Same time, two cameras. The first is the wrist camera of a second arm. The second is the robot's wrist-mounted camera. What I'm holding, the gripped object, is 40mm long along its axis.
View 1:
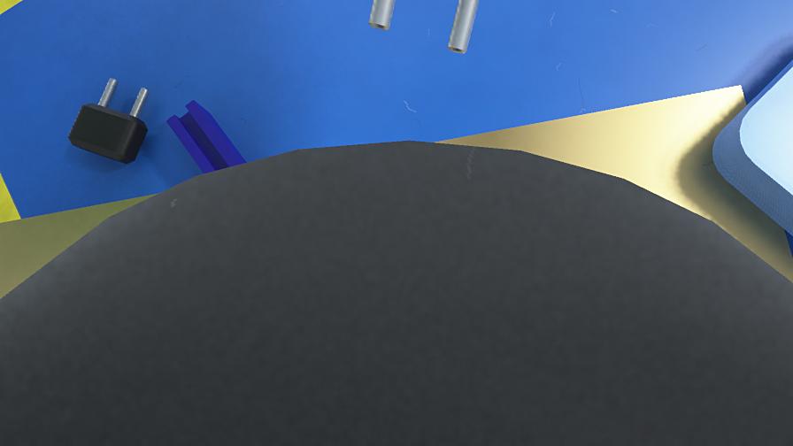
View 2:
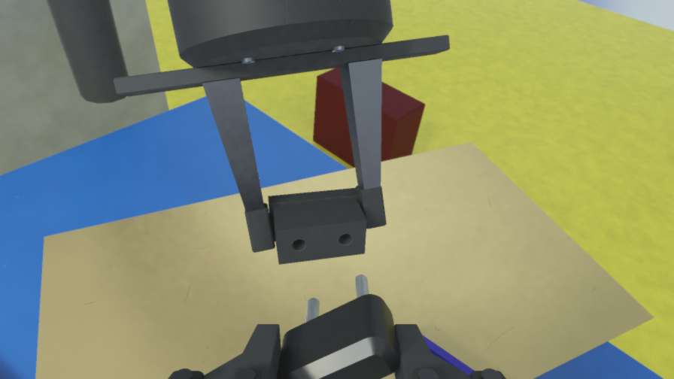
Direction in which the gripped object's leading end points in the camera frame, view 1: [-0.23, 0.95, 0.21]
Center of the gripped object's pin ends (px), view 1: [418, 40]
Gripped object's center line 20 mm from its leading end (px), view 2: [337, 331]
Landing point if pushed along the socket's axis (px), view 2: [322, 242]
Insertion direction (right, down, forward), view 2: [-0.21, -0.49, 0.84]

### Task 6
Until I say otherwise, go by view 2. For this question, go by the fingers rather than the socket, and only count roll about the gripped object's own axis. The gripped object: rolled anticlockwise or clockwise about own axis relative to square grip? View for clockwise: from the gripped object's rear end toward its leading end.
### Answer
Anticlockwise
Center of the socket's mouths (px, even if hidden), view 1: [413, 169]
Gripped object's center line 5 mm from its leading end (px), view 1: [424, 16]
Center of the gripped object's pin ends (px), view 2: [337, 290]

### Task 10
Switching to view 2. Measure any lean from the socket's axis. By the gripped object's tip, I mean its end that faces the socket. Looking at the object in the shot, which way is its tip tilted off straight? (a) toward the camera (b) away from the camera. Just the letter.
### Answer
b

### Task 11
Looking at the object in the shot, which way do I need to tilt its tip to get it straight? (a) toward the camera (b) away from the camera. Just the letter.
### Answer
a

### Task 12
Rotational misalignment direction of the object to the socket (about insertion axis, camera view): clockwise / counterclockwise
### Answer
counterclockwise

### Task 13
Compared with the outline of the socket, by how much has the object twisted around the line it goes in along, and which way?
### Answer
Anticlockwise, 30.3°.
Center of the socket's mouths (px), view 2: [322, 242]
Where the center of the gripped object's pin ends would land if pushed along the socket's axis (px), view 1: [413, 169]
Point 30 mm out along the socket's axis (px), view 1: [419, 29]
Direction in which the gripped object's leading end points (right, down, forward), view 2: [0.00, -0.39, 0.92]

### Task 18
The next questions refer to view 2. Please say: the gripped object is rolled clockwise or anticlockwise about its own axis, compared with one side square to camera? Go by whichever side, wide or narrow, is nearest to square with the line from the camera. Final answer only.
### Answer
Anticlockwise
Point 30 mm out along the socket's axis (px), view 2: [338, 295]

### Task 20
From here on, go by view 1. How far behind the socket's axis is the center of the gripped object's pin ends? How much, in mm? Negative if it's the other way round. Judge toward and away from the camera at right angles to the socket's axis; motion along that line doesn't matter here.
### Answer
0.0

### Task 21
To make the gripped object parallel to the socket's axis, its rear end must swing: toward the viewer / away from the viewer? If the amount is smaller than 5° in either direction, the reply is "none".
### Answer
Away
